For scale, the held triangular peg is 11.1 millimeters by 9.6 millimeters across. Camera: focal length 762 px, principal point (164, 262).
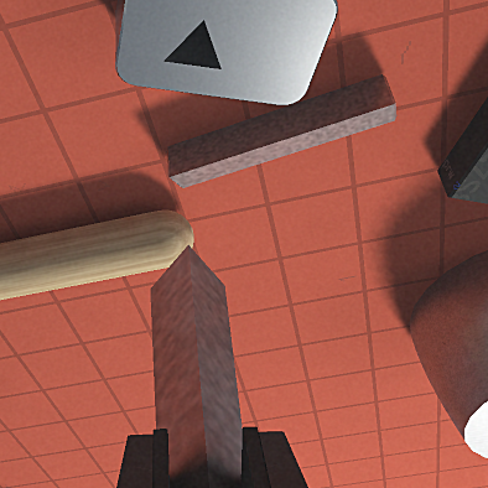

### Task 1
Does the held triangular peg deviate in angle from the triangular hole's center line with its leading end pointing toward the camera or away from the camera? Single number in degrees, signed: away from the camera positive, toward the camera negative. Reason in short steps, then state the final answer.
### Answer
If it were straight, the held triangular peg would be seen about 50° from end-on
It's seen about 51° from end-on
Its rear end leans 51 - 50 = 1° away from the camera, so its leading end points toward the camera
Answer: -1

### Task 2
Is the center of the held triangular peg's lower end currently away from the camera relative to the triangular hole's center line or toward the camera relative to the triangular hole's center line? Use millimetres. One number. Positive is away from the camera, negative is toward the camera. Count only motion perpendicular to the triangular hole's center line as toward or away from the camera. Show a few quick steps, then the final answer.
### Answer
Leading end at (187, 270), triangular hole at (196, 50)
Gap along the axis ≈ 52.6 mm
Pushed straight in, it lands at (172, 61)
Its miss has a component of 8.2 px away from the camera
Scale that way ≈ 4.53 px/mm
Offset = 8.2 / 4.53 = 1.8 mm
Answer: 1.8

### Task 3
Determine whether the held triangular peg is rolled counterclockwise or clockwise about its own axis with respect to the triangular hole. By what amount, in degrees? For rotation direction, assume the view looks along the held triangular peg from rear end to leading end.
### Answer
counterclockwise, 11 degrees

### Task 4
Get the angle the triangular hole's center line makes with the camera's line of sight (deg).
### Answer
34 degrees

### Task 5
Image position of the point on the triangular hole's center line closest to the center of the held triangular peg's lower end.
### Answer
(218, 259)
